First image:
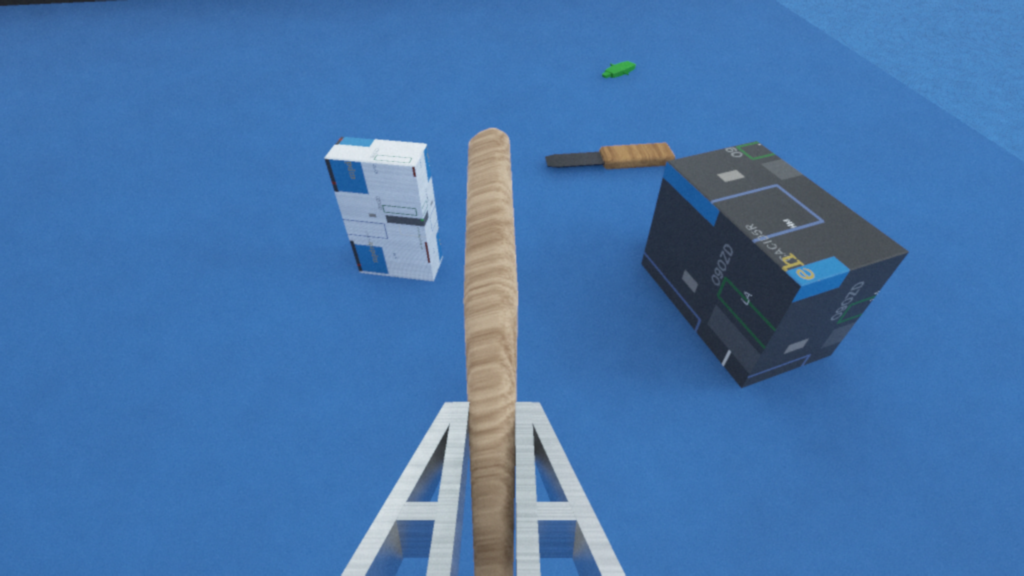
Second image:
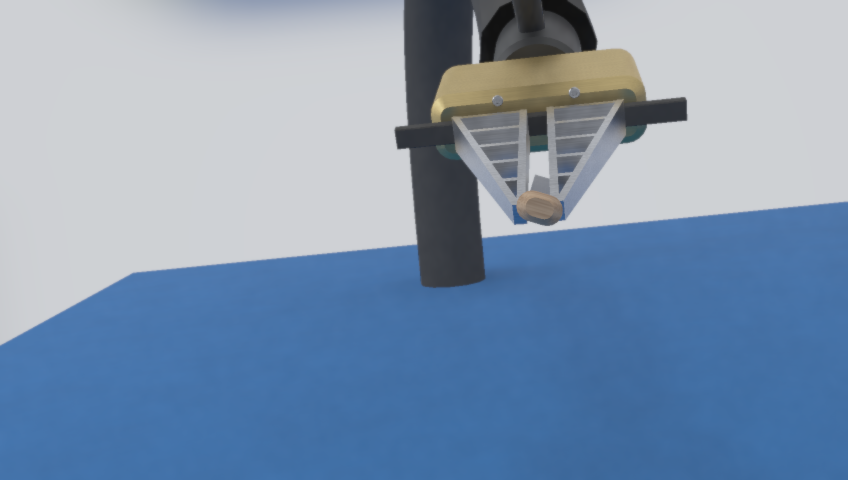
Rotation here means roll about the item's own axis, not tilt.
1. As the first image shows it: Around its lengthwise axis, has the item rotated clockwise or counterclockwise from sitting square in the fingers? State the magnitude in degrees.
Counterclockwise, 22°
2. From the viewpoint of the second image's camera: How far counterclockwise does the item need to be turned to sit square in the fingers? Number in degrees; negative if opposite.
22
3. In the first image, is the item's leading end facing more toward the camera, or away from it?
Away
